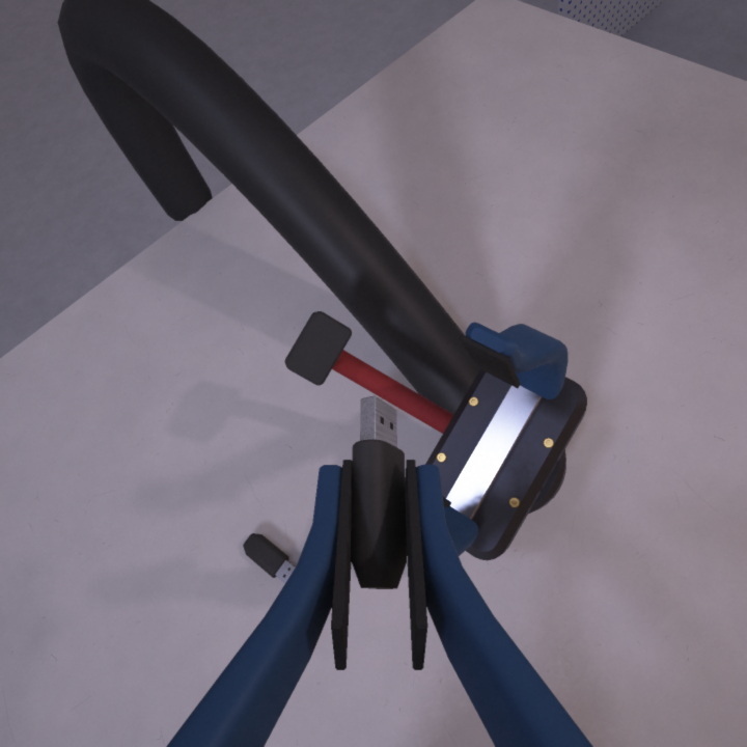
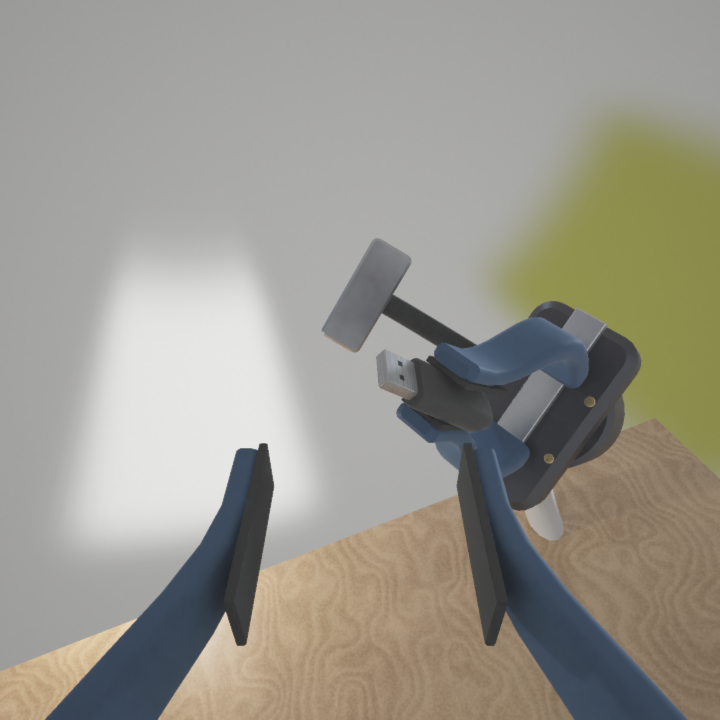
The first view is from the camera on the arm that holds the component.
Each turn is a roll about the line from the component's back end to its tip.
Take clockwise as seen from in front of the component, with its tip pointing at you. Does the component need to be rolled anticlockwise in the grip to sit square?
Yes

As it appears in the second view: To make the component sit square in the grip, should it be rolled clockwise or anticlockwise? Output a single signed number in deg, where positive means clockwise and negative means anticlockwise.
-29

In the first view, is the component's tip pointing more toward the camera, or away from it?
Away

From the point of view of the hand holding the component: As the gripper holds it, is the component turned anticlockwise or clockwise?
Anticlockwise
